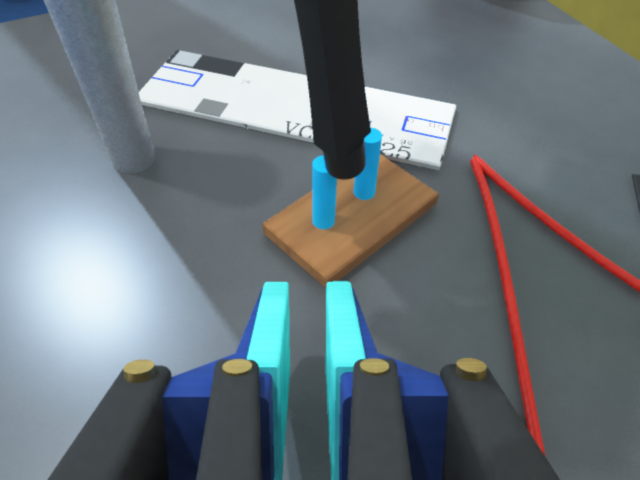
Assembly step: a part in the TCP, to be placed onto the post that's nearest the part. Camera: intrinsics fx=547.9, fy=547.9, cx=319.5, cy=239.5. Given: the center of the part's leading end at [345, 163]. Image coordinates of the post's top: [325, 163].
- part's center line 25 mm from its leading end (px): [337, 99]
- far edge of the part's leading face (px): [345, 147]
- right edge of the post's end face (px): [337, 164]
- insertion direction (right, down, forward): [-0.01, 0.64, 0.77]
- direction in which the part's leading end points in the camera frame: [0.11, 0.47, 0.88]
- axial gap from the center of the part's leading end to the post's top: 1.5 mm
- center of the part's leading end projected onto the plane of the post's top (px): [345, 167]
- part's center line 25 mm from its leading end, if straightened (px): [350, 84]
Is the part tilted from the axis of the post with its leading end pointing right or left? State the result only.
right
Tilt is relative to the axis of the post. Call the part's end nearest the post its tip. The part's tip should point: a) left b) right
a
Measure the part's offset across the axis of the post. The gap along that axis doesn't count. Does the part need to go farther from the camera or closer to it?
Farther from the camera, by 1.2 mm.
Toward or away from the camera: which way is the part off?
Toward the camera
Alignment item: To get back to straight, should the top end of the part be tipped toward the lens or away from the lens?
The top end should be tipped 12° away from the lens.
